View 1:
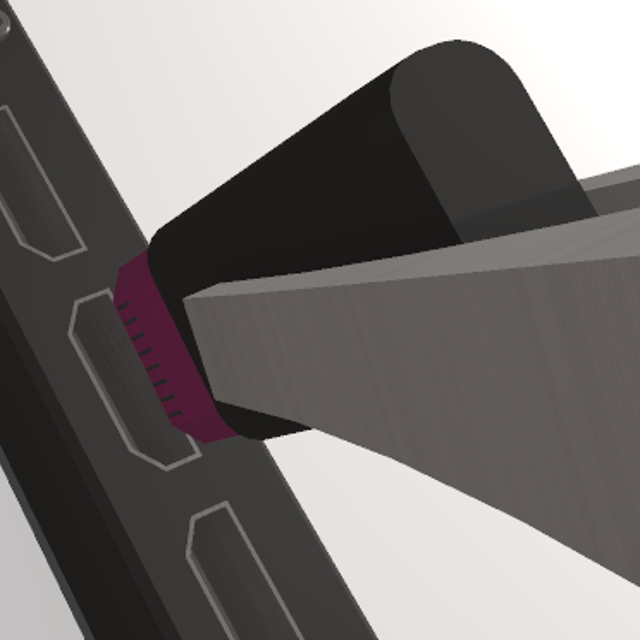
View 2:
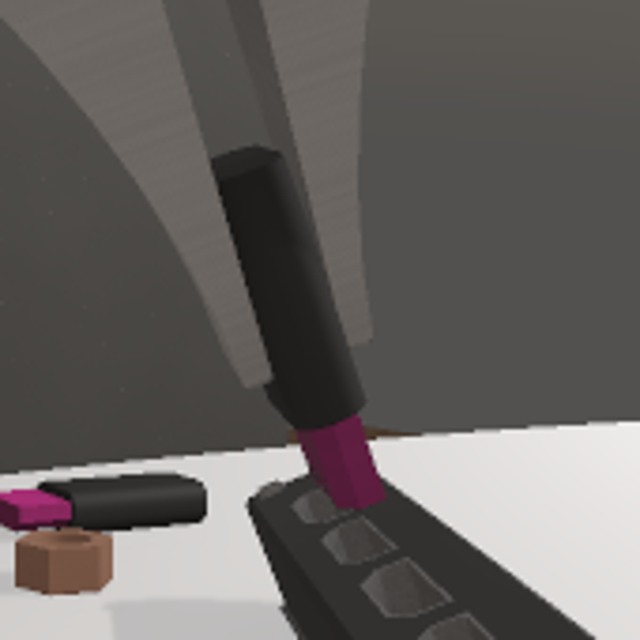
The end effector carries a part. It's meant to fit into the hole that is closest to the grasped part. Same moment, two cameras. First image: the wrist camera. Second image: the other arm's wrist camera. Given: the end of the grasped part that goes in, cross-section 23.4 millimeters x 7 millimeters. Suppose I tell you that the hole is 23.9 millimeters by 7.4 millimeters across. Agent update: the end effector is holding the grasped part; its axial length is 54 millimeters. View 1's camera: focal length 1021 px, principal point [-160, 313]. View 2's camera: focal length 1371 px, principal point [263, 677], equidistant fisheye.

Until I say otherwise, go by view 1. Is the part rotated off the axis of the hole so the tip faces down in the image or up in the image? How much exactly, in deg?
Up, 8°
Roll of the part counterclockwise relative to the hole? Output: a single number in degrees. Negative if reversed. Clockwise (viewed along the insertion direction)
1
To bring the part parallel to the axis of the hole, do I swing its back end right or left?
Left
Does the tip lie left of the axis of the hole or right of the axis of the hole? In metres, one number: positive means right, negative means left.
0.002
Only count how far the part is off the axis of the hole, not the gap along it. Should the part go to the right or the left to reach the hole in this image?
The left
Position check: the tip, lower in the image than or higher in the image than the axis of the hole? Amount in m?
0.000 m
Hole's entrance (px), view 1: [126, 380]
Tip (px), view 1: [164, 353]
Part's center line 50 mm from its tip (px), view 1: [475, 215]
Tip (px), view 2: [344, 484]
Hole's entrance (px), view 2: [355, 541]
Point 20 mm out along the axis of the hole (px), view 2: [311, 426]
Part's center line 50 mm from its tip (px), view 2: [241, 185]
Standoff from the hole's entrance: 0.009 m
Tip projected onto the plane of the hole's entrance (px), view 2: [364, 538]
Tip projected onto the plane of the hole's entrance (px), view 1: [137, 378]
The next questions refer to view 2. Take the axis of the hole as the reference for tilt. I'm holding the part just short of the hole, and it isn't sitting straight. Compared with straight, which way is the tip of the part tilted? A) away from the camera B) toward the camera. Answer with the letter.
A
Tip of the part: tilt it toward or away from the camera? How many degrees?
Toward, 9°
